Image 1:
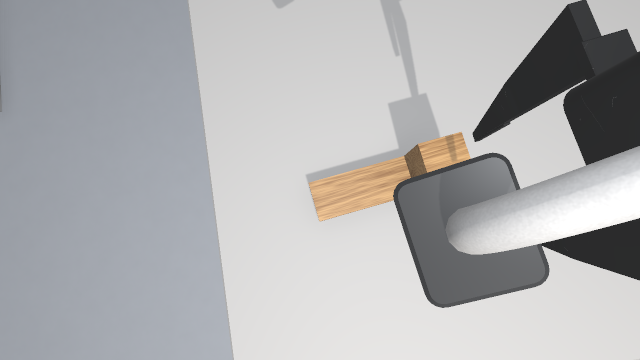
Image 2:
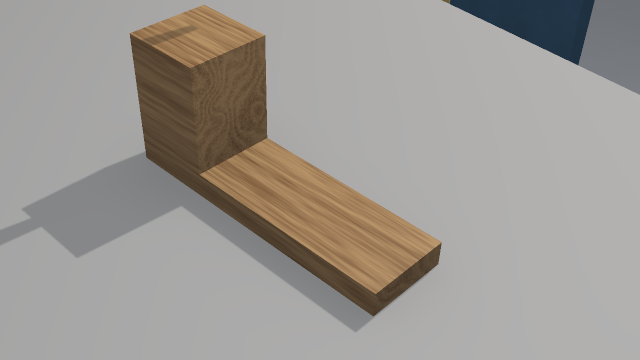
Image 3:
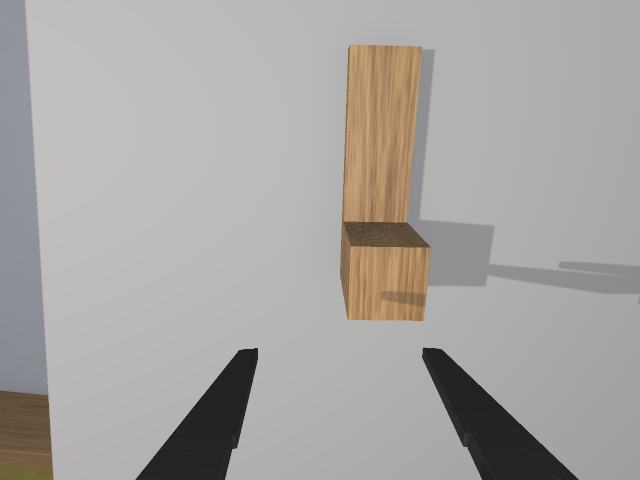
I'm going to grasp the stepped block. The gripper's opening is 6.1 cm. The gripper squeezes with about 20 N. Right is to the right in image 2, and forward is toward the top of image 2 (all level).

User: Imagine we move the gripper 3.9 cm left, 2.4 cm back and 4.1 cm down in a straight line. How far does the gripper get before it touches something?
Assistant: All the way
